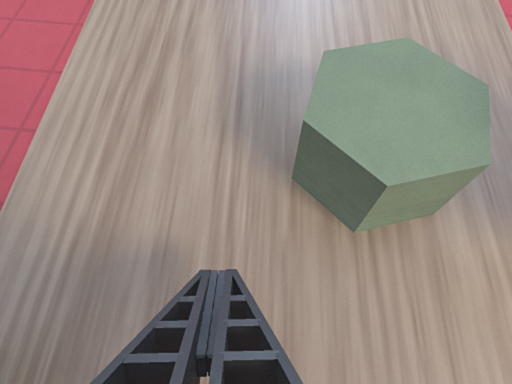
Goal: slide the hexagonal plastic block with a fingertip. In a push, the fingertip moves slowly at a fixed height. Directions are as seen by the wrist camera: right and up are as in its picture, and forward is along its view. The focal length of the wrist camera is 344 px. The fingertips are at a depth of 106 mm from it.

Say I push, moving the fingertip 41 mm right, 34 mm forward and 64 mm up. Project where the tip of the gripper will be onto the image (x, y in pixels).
(328, 101)

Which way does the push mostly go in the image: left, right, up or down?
up

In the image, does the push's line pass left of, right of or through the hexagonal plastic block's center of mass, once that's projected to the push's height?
Left of it

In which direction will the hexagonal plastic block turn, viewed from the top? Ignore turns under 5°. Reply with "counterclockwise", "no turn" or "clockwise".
clockwise

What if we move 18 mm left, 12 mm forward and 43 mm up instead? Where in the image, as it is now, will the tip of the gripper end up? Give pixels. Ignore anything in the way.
(168, 143)

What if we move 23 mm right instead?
(292, 278)
